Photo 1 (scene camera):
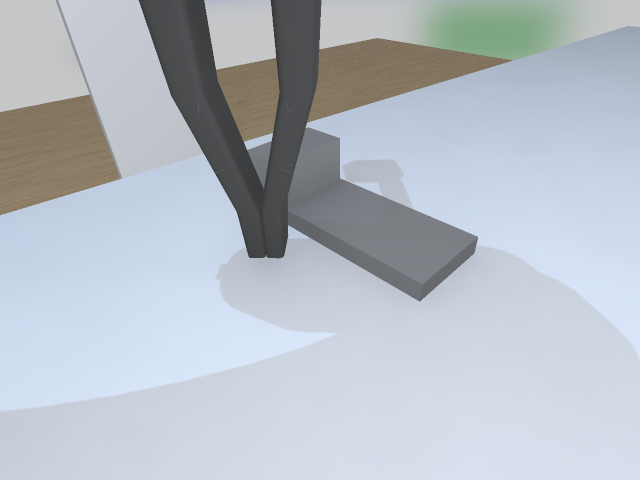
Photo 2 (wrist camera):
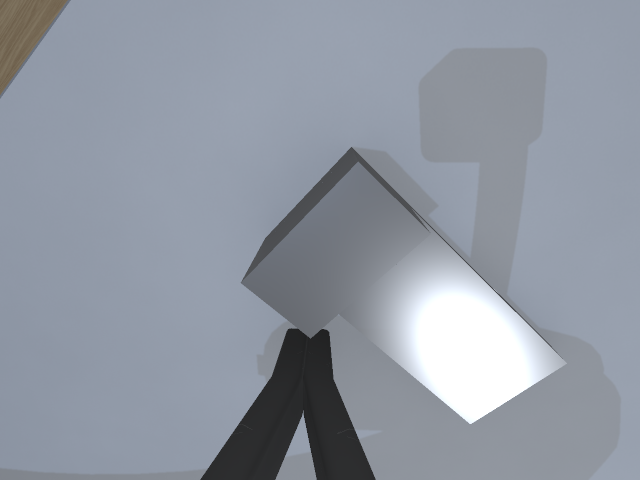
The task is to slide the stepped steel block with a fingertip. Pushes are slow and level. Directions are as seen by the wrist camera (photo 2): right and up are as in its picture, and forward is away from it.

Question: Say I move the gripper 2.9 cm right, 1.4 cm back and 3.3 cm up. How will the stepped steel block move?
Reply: It slides along with almost no turn.

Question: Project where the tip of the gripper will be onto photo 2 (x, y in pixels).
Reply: (378, 280)

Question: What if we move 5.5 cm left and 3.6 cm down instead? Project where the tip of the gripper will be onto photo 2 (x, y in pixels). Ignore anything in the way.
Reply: (186, 429)
